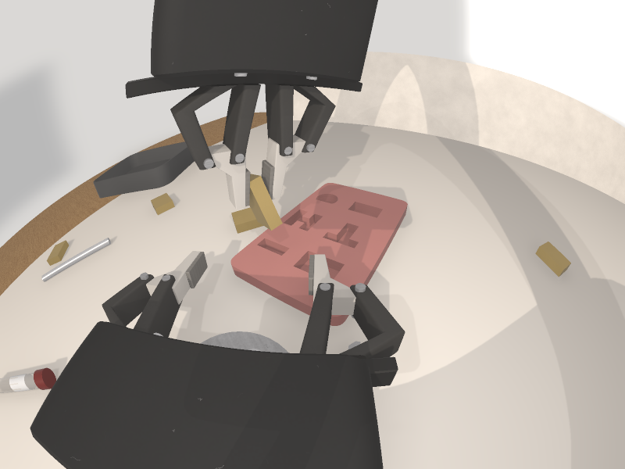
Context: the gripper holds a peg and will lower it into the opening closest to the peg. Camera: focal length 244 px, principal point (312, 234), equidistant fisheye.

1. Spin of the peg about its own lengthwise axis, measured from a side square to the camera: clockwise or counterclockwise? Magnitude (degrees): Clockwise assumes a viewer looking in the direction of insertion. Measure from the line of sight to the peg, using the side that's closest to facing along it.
Counterclockwise, 15°

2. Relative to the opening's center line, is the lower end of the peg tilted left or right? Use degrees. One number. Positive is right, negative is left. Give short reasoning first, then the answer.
Lower end at (269, 222)
20 mm back along its center line: (256, 194)
If it were straight, that would be at (264, 194)
The difference has a component of 8.7 px left
At about 1.71 px/mm, that's 8.7 / 1.71 = 5.1 mm
Its tail end leans asin(5.1 / 20) = 15° that way, so its lower end points right
Answer: 15

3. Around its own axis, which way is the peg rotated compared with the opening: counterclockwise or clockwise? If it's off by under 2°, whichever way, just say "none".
Clockwise

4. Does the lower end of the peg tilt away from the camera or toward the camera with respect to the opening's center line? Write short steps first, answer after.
Lower end at (269, 222)
20 mm back along its center line: (256, 194)
If it were straight, that would be at (264, 194)
The difference has a component of 2.1 px away from the camera
At about 0.76 px/mm, that's 2.1 / 0.76 = 2.8 mm
Its tail end leans asin(2.8 / 20) = 8° that way, so its lower end points toward the camera
Answer: Toward

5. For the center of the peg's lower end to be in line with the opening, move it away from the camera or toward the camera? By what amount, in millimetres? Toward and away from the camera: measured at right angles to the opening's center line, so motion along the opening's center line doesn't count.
Away, 0.7 mm
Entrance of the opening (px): (272, 246)
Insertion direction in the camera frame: [0.05, 0.80, 0.60]
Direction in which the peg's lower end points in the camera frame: [0.32, 0.79, 0.51]
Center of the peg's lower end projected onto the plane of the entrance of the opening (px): (274, 247)
